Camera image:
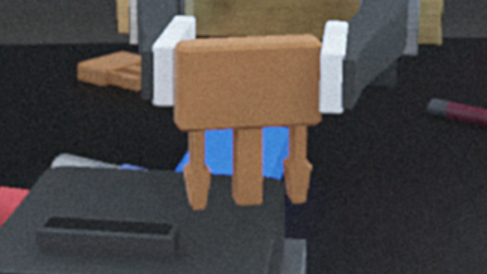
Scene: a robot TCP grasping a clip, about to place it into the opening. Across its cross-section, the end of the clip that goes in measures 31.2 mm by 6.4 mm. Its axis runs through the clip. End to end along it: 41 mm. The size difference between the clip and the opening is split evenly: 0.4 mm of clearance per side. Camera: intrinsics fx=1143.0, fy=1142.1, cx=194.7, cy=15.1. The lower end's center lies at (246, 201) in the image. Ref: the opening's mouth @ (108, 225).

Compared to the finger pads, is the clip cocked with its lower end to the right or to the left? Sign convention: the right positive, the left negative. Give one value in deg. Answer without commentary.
0
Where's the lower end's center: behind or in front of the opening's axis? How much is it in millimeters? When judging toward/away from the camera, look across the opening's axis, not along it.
in front, 4.3 mm
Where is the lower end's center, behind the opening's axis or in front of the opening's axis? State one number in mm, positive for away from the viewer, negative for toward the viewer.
-4.3
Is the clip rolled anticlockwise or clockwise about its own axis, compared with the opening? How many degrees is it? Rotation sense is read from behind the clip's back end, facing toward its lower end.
anticlockwise, 19 deg
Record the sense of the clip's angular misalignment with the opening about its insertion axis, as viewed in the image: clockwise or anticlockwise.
anticlockwise
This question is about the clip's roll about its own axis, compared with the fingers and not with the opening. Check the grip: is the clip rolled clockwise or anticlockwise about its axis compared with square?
anticlockwise
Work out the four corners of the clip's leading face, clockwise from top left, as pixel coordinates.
(188, 199), (298, 192), (305, 202), (192, 209)
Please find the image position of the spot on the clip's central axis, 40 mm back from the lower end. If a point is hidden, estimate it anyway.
(248, 43)
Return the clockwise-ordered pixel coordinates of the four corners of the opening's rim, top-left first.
(50, 216), (173, 223), (168, 235), (42, 227)
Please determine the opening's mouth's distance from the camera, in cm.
29.3 cm
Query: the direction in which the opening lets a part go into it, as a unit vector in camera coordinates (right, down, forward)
[0.00, 0.98, 0.22]
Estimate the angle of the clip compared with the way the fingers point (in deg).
89 deg
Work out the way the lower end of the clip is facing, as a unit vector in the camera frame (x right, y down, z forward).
[0.00, 0.98, 0.21]
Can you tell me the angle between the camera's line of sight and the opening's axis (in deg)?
67 deg
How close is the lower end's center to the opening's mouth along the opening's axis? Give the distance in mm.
8.0 mm
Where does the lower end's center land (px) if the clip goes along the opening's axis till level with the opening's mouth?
(246, 231)
